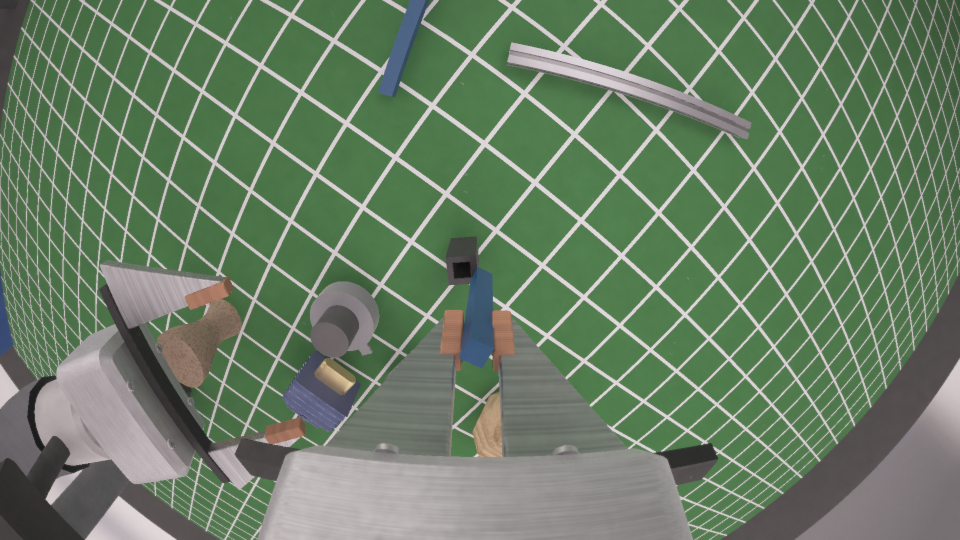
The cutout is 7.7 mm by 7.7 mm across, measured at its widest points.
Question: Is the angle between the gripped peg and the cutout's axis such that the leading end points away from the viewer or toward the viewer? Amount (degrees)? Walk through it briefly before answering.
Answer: If it were straight, the gripped peg would be seen about 23° from end-on
It's seen about 17° from end-on
Its tail end leans 23 - 17 = 6° toward the viewer, so its leading end points away from the viewer
Answer: away, 6 degrees

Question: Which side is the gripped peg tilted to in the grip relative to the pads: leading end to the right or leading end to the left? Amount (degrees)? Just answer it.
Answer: right, 1 degree

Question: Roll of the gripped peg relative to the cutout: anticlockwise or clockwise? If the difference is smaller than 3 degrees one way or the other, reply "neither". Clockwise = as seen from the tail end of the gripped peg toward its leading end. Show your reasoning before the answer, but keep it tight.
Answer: Across its leading end, its midline runs from (474, 273) to (488, 280)
Matched to the cutout, that would run from (473, 277) to (489, 276)
So it's rolled about 31° clockwise
Answer: clockwise

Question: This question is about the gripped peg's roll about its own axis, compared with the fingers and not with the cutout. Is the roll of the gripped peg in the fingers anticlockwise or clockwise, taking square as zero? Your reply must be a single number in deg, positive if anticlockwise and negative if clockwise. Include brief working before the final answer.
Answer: Across its leading end, its midline runs from (474, 273) to (488, 280)
Square in the fingers, that would run from (473, 276) to (489, 277)
So it's rolled about 26° clockwise
Answer: -26

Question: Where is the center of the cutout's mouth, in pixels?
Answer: (462, 270)

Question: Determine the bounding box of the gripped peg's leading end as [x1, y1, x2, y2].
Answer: [470, 266, 492, 287]

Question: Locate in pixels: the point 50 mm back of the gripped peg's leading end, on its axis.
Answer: (478, 320)

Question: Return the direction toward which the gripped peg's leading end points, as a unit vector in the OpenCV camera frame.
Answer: [0.02, -0.28, 0.96]

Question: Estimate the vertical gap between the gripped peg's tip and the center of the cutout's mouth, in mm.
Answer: 1.7 mm

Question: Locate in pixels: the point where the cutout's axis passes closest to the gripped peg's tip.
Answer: (461, 271)

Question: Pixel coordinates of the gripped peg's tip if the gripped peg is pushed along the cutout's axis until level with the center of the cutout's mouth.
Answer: (481, 275)

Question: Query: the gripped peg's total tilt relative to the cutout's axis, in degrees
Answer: 6 degrees
